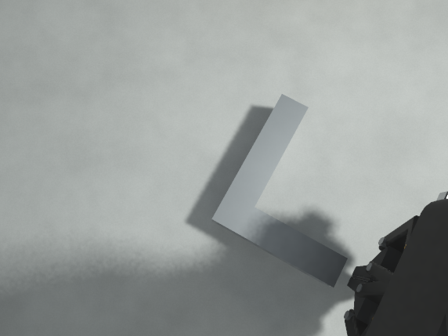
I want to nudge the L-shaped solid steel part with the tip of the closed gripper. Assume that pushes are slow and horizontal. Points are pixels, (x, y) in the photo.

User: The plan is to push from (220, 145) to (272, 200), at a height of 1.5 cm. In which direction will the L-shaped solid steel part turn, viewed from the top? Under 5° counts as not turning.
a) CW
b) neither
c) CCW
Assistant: b
